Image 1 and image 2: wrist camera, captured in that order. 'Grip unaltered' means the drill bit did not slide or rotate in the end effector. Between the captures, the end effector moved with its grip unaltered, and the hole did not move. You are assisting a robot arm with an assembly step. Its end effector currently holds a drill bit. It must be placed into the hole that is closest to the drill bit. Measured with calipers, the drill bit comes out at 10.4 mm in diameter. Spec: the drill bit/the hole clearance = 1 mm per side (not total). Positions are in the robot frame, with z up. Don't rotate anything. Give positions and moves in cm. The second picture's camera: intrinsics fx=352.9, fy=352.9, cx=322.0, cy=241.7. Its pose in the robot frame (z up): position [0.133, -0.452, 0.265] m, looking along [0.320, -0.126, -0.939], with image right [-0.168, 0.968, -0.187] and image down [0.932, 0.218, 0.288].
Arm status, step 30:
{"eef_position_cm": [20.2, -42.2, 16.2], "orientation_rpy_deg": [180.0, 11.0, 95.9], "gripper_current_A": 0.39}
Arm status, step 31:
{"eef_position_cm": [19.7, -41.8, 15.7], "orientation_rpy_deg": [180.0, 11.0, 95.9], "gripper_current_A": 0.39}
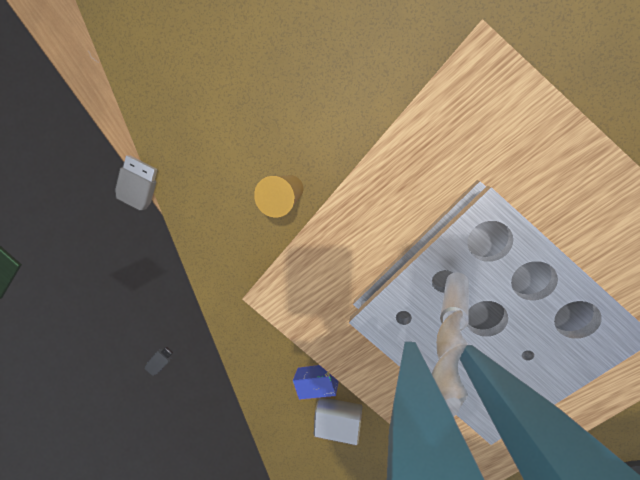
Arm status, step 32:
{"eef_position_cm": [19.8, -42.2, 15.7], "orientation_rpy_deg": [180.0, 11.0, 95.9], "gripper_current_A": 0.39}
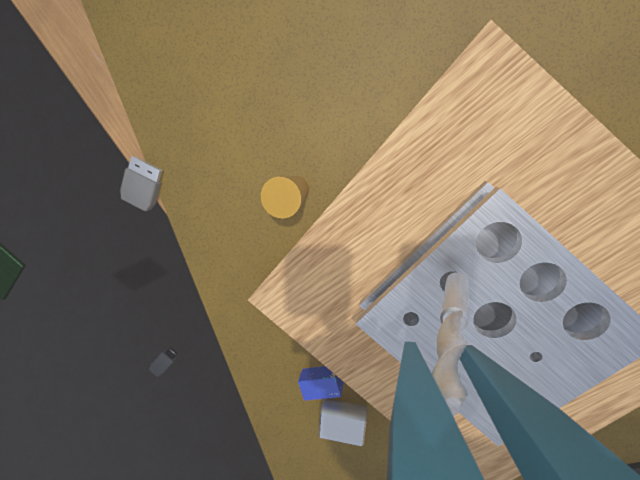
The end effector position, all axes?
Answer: [19.8, -42.2, 15.7]
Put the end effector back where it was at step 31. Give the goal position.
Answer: [19.7, -41.8, 15.7]
